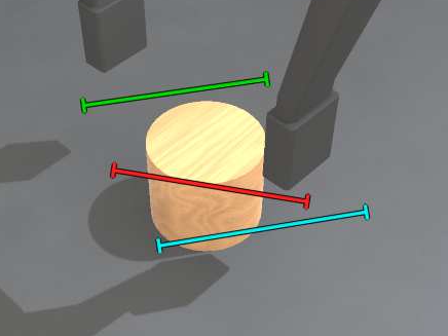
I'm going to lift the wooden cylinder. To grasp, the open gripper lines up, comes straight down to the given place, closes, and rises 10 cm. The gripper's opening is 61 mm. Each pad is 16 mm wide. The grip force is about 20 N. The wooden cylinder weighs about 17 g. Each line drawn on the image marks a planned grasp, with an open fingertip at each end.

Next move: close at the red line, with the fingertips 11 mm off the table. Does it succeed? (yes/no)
yes
